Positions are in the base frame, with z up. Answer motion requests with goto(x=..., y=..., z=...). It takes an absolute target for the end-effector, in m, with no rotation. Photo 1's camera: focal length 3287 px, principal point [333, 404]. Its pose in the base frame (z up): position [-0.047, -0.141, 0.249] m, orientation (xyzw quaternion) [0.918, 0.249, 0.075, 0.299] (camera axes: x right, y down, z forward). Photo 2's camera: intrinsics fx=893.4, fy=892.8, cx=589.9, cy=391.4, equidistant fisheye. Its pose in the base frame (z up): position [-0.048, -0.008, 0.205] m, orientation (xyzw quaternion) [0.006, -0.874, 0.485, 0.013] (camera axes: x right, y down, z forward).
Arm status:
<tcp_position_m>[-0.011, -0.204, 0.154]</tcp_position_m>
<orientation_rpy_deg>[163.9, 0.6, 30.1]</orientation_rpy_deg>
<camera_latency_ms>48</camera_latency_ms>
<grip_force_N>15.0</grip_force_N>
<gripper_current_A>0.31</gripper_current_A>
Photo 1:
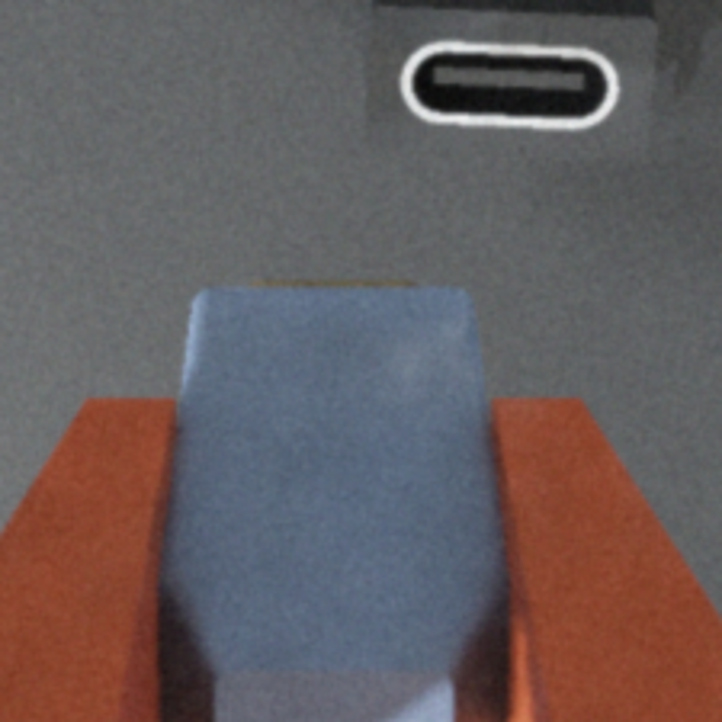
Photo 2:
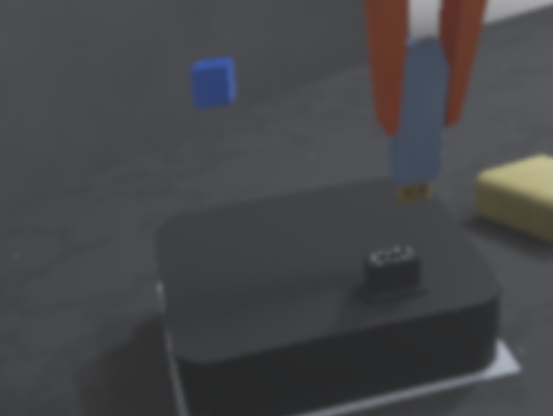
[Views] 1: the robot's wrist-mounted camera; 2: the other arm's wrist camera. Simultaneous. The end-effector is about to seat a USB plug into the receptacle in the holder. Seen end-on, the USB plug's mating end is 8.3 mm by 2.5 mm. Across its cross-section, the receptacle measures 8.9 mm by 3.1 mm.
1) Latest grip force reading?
15.0 N
